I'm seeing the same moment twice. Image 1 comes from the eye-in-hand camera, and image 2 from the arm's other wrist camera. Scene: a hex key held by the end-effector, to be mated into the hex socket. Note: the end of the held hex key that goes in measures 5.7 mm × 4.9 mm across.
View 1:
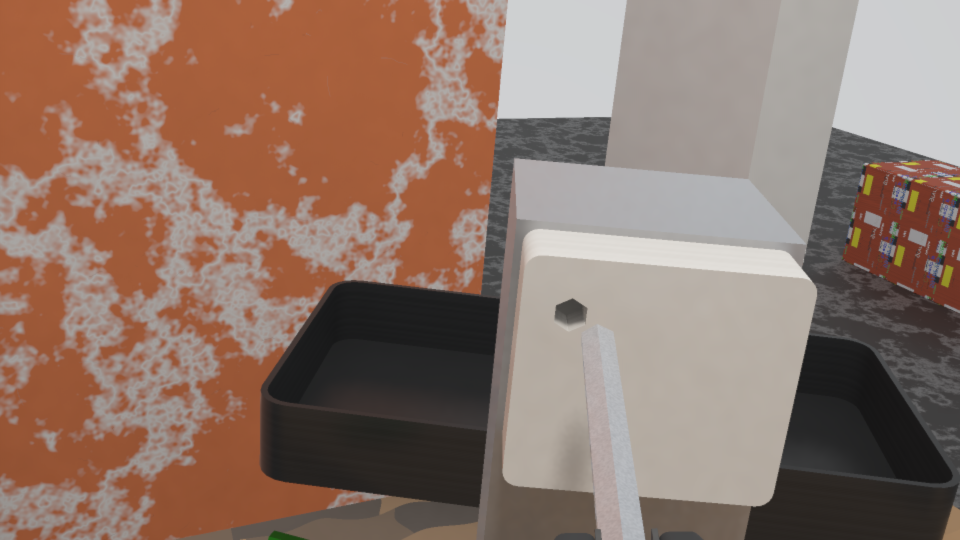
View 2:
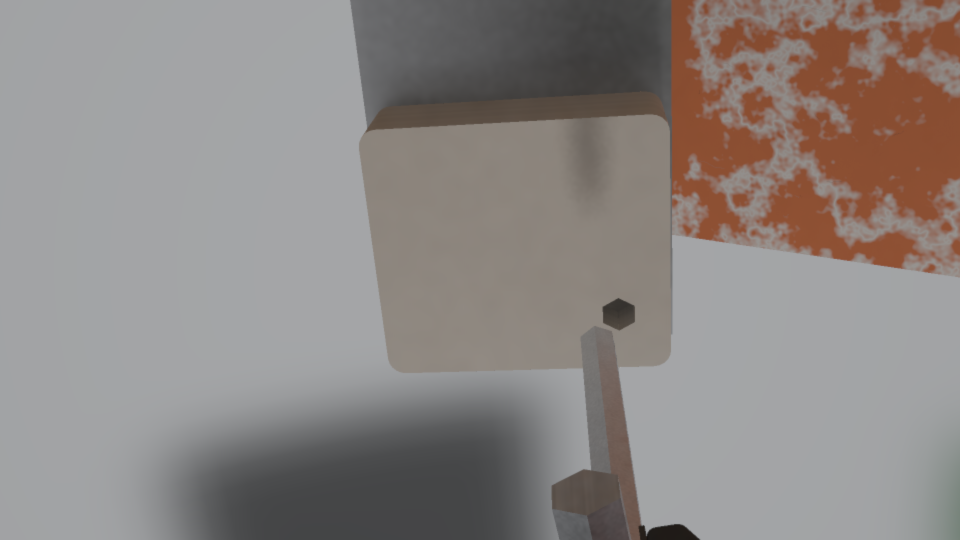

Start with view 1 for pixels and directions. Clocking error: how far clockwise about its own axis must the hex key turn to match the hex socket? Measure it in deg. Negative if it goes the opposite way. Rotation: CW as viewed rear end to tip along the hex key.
8
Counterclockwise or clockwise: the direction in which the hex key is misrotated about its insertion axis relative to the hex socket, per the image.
counterclockwise
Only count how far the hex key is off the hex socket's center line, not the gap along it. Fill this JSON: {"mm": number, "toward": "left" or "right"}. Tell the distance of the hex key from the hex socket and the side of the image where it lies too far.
{"mm": 3.4, "toward": "right"}
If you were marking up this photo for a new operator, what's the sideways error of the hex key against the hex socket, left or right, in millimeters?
Right, 3.4 mm
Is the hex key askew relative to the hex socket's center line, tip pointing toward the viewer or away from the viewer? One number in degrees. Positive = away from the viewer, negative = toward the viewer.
-1
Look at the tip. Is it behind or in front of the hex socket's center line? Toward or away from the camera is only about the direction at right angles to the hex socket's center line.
behind
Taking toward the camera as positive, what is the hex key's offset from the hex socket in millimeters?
-1.1 mm
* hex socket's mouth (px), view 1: (570, 315)
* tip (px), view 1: (597, 339)
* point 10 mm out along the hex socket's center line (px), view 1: (574, 340)
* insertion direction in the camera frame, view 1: [0.02, -0.35, 0.94]
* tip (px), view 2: (597, 341)
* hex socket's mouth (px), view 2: (618, 314)
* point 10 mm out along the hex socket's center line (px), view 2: (621, 344)
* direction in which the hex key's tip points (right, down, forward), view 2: [0.05, -0.38, 0.92]
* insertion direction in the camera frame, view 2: [0.08, -0.41, 0.91]
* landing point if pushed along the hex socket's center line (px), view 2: (596, 315)
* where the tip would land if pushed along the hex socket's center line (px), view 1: (592, 317)
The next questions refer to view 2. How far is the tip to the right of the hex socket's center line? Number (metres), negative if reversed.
-0.0036
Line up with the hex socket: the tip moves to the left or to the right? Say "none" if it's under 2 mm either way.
right
